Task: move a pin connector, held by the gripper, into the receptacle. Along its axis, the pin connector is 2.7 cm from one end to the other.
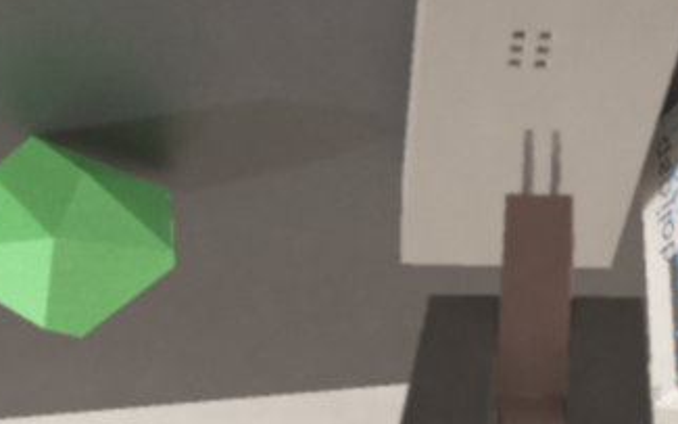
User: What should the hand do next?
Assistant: Swing the pin connector's back end 3.2 degrees right and 2.3 degrees farther from the camera, pivoting on its leading end. Turn it 7.7 degrees clockwise, as seen from its back end. Shift the pin connector 1.0 mm left. Then push it straight in.
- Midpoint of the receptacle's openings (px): (530,50)
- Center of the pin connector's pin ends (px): (543,146)
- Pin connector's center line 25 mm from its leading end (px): (533,393)
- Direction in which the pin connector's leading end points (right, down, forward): [0.01, -0.84, 0.54]
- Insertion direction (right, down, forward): [-0.05, -0.86, 0.50]
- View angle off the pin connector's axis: 58.6 degrees
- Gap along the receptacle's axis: 10.7 mm
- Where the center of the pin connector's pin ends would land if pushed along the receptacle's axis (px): (540,49)
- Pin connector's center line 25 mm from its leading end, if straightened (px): (549,397)
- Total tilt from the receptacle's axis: 3.9 degrees
